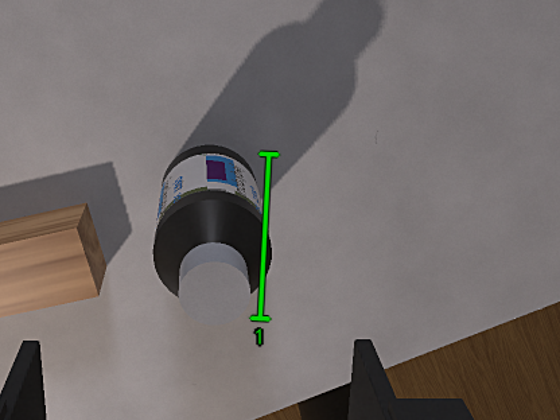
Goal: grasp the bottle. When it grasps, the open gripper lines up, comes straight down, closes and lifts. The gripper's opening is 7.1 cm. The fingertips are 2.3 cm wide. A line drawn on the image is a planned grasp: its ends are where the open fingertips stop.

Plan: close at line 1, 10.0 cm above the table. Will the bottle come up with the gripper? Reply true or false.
false
